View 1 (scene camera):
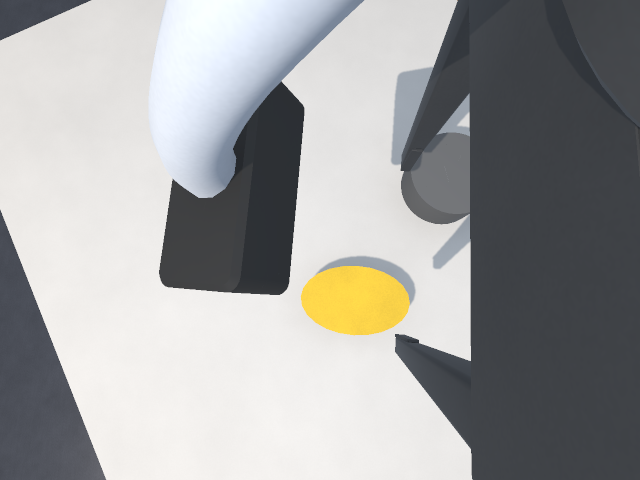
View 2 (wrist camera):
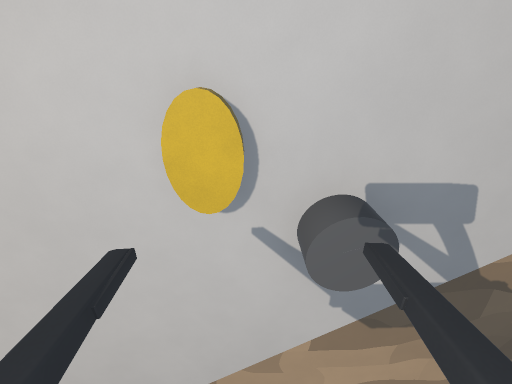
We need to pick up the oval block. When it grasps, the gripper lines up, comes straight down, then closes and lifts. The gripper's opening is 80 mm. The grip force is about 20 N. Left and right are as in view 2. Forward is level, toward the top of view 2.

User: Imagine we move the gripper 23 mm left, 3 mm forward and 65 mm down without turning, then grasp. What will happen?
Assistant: It's held firmly, and lifts cleanly.
